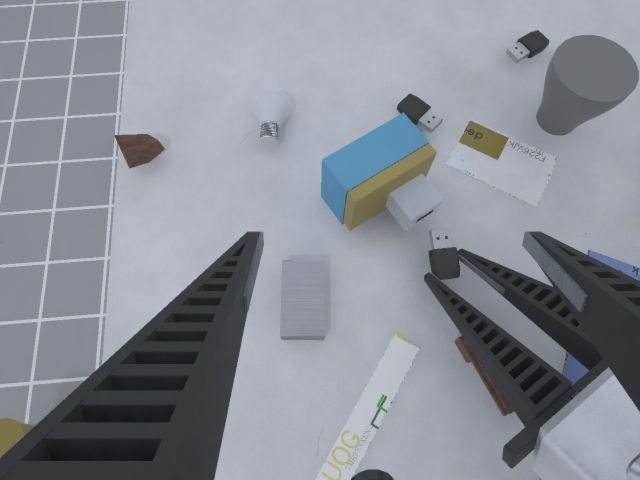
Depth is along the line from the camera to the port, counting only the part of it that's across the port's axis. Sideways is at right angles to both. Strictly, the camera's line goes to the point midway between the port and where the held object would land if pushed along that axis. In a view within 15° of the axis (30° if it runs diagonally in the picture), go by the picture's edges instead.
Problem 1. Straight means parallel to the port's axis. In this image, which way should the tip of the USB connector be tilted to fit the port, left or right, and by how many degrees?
Left, 29 degrees
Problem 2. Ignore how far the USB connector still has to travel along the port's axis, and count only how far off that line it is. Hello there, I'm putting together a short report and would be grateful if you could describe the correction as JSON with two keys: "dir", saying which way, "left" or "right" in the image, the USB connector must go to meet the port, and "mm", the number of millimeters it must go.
{"dir": "left", "mm": 2}
